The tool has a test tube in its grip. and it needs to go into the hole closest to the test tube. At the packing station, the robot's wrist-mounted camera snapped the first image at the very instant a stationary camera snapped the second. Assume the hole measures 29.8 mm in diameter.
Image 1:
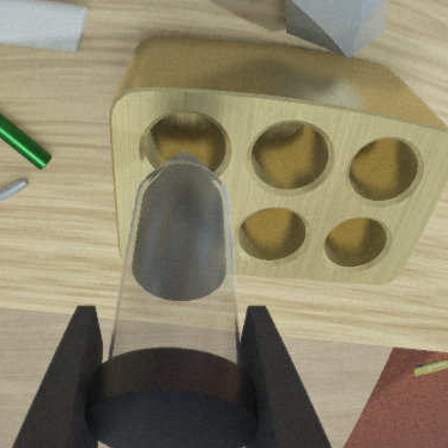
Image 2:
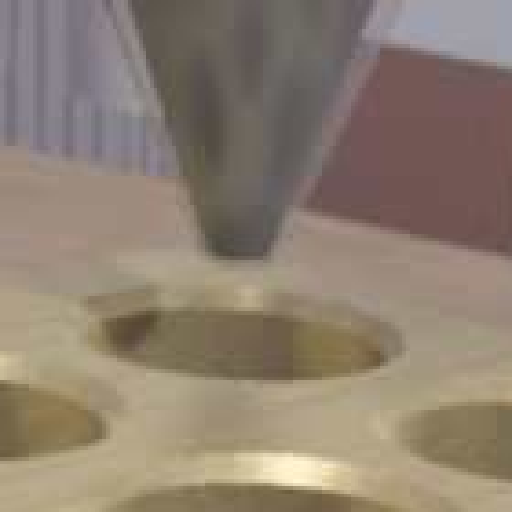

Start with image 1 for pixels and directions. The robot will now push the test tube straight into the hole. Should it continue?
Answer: Yes. It's lined up and straight, so guide it straight in.
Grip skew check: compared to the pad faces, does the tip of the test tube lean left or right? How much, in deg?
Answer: 3° right
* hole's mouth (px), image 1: (185,151)
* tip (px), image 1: (184,160)
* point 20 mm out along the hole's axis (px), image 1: (184,180)
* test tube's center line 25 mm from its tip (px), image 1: (182,201)
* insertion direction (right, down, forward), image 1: [0.05, -0.79, 0.62]
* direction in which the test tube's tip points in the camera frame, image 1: [0.05, -0.79, 0.61]
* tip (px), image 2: (237,259)
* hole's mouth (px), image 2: (235,330)
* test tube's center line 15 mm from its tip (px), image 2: (244,106)
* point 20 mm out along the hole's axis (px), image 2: (243,128)
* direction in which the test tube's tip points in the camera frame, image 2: [-0.11, 0.90, 0.43]
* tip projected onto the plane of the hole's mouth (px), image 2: (234,329)
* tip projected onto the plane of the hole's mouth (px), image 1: (184,150)
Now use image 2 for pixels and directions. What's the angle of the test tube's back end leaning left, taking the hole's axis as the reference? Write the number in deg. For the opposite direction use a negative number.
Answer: 0
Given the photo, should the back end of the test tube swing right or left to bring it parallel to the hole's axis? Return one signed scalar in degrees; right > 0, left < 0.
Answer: 0
